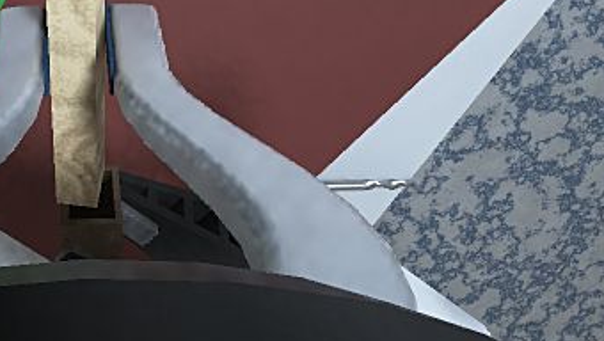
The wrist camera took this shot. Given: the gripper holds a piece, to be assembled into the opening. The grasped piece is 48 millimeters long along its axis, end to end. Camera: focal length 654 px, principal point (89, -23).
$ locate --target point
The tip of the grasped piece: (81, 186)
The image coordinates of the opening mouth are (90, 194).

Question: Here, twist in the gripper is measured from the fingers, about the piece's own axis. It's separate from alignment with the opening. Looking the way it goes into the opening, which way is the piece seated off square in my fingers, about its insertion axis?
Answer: Clockwise
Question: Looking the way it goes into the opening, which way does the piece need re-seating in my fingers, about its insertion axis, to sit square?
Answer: Counterclockwise
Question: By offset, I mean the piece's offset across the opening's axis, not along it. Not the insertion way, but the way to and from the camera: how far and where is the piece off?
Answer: 1 mm too close to the camera
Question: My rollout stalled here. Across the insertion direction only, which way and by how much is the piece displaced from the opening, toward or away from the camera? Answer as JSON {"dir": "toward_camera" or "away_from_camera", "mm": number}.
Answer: {"dir": "toward_camera", "mm": 1}
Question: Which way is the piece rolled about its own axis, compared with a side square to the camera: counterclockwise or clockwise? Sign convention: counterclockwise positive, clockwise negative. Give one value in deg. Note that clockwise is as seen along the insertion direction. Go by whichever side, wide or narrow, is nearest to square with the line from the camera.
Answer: -11
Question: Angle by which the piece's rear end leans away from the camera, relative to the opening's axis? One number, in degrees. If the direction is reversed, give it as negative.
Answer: 0
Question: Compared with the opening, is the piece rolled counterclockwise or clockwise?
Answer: Clockwise
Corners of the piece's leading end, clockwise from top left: (70, 167), (100, 171), (93, 206), (61, 202)
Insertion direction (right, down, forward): [0.01, 0.87, 0.49]
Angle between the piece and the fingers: 90 degrees
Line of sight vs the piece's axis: 43 degrees
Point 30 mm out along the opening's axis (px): (88, 65)
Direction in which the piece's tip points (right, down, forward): [0.01, 0.87, 0.49]
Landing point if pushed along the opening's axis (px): (81, 197)
